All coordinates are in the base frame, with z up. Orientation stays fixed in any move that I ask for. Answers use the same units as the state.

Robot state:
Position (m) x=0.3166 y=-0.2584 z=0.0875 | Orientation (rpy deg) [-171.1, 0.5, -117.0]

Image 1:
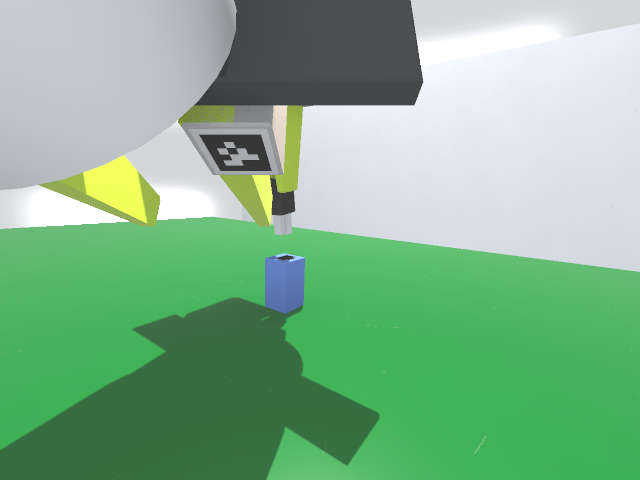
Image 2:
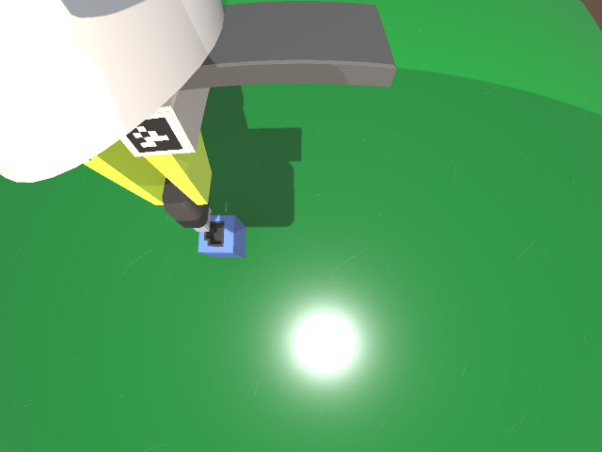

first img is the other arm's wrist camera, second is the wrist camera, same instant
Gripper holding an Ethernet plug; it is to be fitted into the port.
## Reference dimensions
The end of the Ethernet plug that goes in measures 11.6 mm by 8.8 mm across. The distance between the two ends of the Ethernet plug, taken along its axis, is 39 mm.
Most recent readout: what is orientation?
[-171.1, 0.5, -117.0]
